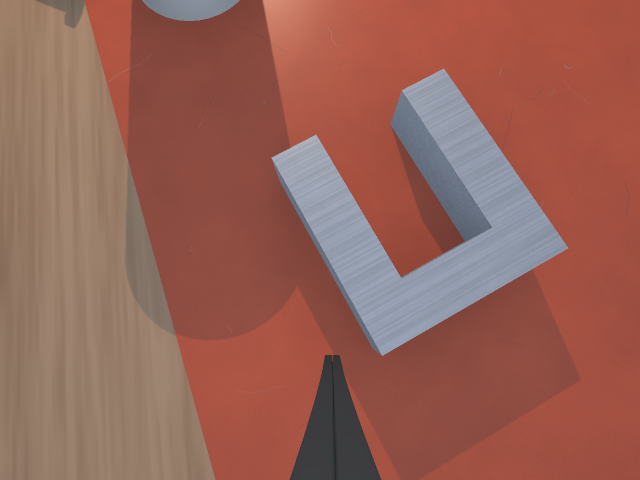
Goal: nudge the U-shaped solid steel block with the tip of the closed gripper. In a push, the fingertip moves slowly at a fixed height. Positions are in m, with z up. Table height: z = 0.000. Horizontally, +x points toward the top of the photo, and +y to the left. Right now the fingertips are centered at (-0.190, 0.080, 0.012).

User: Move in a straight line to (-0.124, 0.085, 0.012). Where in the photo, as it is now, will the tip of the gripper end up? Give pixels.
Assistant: (322, 219)

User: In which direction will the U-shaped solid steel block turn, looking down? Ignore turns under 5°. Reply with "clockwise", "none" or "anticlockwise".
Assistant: clockwise
